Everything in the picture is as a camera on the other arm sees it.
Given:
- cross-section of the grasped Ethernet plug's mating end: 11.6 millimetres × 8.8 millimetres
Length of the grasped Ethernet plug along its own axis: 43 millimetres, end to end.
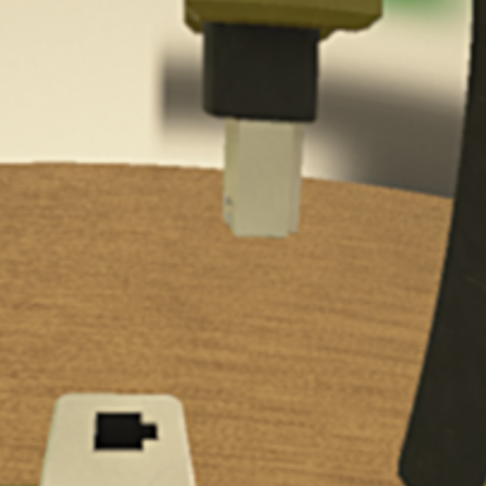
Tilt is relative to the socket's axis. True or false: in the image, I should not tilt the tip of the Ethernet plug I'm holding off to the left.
False
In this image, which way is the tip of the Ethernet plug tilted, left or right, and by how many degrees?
Right, 1.7 degrees
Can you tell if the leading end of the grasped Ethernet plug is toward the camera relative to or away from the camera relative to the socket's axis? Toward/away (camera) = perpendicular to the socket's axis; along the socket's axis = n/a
Away
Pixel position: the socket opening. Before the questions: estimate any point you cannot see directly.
(118, 430)
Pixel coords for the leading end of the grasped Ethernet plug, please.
(253, 227)
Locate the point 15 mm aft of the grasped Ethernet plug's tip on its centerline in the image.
(257, 117)
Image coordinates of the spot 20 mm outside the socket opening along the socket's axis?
(119, 299)
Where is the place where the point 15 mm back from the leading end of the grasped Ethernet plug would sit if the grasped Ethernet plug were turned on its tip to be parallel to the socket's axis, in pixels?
(260, 117)
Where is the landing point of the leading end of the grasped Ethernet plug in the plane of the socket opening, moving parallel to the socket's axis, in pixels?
(235, 425)
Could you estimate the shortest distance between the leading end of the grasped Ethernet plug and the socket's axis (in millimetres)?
17.7 mm
